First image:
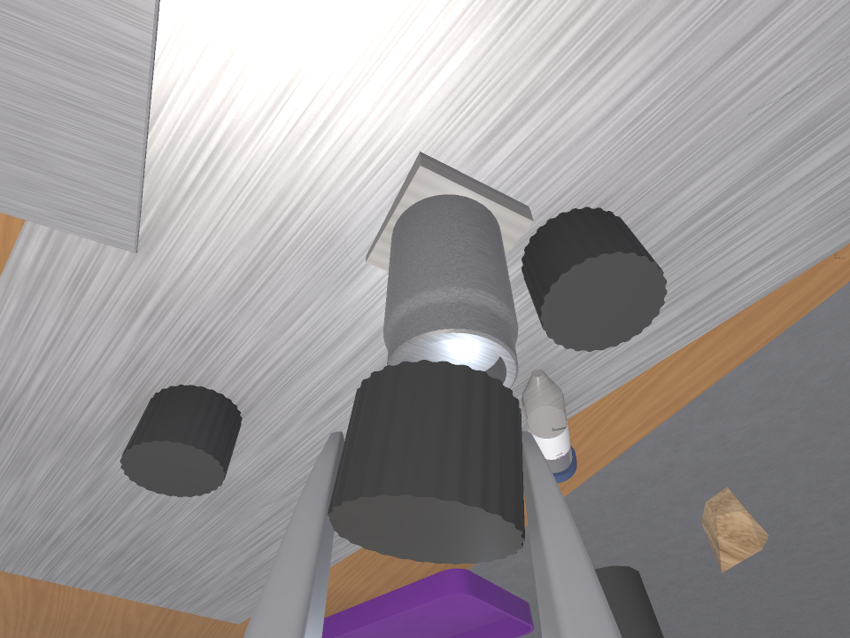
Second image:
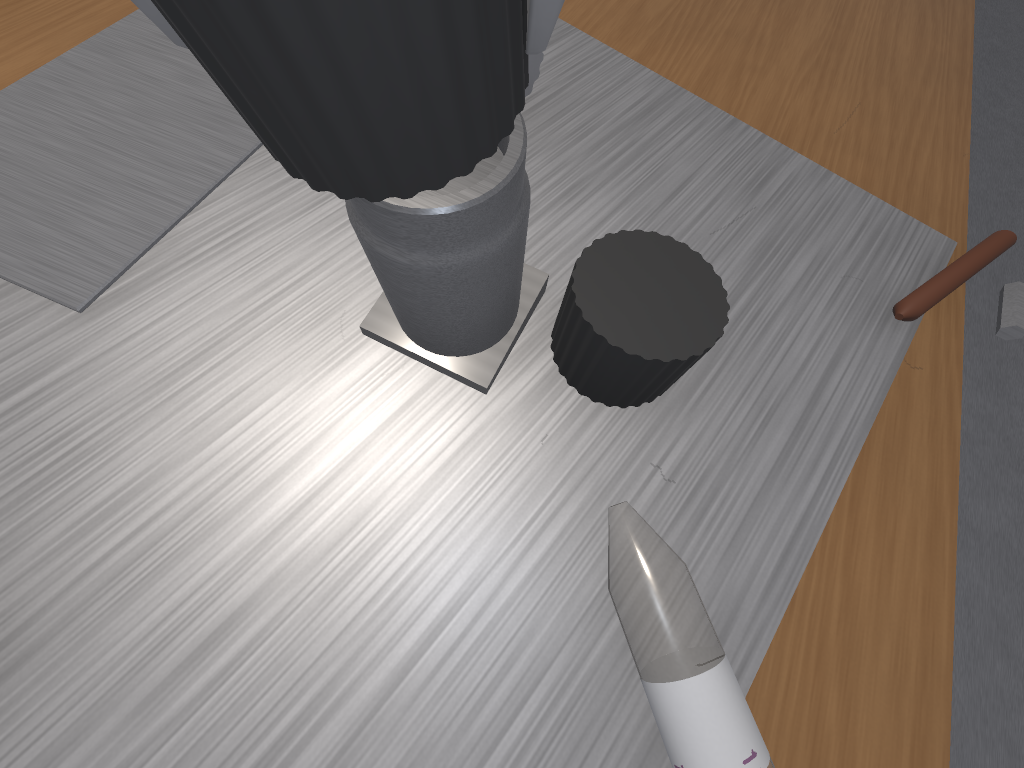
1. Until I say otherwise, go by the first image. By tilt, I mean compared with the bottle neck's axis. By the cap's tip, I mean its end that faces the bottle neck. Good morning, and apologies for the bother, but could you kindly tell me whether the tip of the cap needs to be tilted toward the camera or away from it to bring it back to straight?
Away
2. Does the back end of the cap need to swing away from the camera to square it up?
No
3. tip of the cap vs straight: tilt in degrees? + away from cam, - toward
-3°
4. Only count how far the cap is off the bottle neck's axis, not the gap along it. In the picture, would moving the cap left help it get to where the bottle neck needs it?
No
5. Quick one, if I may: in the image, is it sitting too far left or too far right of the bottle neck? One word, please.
left
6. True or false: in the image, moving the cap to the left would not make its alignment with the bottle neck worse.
False
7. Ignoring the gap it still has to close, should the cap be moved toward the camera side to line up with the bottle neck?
Yes
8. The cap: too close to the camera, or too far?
Too far
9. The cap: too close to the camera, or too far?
Too far
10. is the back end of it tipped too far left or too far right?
left
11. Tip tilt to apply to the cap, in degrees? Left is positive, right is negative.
+6°
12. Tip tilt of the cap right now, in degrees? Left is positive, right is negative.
-6°
